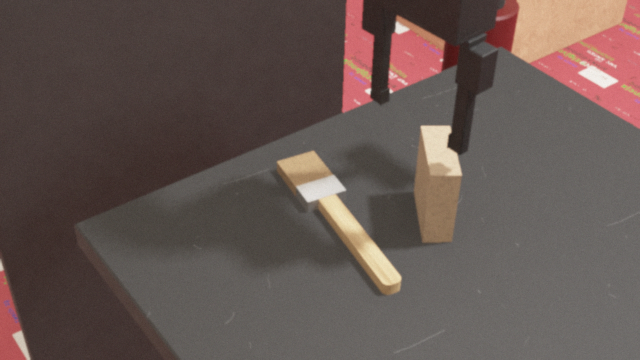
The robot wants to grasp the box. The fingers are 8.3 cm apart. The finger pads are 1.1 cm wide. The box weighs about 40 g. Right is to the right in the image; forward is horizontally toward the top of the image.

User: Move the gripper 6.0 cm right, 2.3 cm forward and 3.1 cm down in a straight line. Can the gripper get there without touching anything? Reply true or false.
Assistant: true
